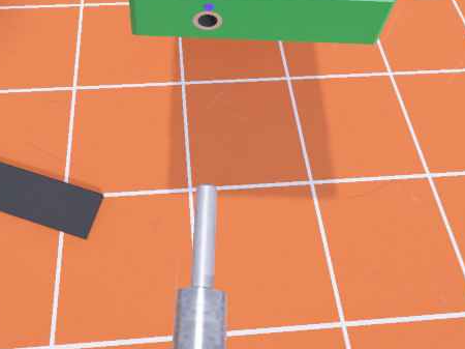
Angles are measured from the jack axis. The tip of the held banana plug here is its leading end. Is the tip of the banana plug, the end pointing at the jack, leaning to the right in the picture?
Yes

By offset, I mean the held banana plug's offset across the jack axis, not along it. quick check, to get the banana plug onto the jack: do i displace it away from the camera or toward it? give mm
toward the camera, 4.0 mm

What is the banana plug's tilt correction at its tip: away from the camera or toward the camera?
The tip needs 2° away from the camera.

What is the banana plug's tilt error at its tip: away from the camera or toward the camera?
The tip is off by 2° toward the camera.
